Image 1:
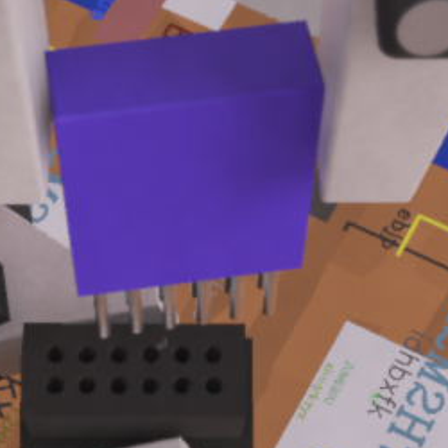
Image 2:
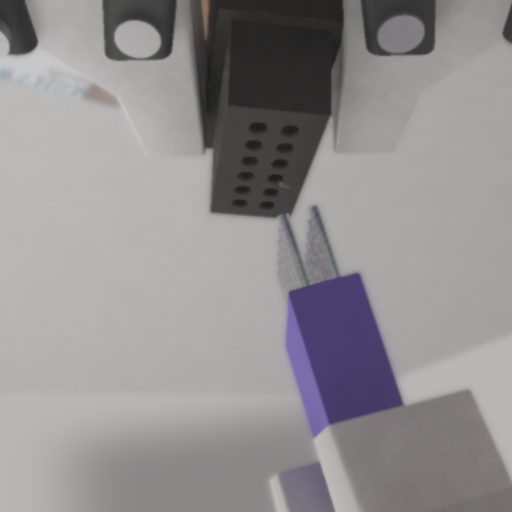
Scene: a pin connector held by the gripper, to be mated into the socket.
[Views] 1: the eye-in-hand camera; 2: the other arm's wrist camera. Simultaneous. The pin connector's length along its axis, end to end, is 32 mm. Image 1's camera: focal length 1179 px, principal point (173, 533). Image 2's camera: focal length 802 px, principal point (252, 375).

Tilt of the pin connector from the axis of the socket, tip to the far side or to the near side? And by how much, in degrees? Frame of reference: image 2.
2° to the near side

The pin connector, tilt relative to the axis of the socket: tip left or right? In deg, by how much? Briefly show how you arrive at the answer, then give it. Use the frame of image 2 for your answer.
Tip at (295, 242)
20 mm back along its center line: (345, 396)
If it were straight, that would be at (293, 402)
The difference has a component of 52.1 px right
At about 8.63 px/mm, that's 52.1 / 8.63 = 6.0 mm
Its tail end leans asin(6.0 / 20) = 17° that way, so its tip points left
Answer: 17° left

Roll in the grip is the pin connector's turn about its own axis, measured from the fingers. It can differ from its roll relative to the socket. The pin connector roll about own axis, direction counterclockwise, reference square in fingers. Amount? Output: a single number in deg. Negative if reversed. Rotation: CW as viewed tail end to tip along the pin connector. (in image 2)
9

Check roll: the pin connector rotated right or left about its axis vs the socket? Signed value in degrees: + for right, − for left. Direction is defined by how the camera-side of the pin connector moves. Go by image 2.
-9

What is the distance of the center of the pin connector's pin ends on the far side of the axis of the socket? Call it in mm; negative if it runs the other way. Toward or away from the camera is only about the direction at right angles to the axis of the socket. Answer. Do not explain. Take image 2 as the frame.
6.1
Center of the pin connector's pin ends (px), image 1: (183, 308)
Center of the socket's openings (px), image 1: (133, 369)
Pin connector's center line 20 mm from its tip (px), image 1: (183, 174)
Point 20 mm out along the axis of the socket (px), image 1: (127, 310)
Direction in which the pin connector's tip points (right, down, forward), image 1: [0.01, 0.43, 0.90]
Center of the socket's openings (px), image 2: (263, 170)
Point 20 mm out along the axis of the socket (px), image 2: (258, 334)
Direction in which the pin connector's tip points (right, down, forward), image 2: [-0.28, -0.94, 0.22]
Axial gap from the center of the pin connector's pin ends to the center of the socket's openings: 6.2 mm
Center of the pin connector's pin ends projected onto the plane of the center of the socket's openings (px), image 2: (296, 195)
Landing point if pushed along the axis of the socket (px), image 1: (183, 326)

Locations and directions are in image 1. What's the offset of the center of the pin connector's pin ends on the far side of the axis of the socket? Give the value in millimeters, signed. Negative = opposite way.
4.7

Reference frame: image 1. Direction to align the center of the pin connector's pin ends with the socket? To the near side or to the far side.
Near side
